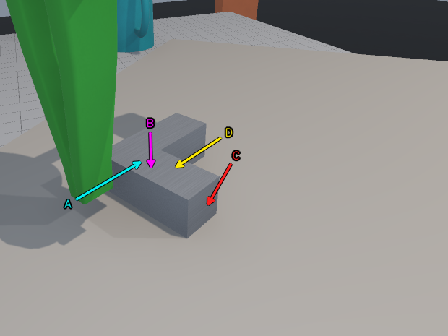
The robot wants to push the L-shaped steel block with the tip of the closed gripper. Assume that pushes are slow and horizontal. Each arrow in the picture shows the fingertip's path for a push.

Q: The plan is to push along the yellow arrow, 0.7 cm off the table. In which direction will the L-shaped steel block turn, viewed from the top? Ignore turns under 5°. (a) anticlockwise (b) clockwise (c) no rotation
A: c
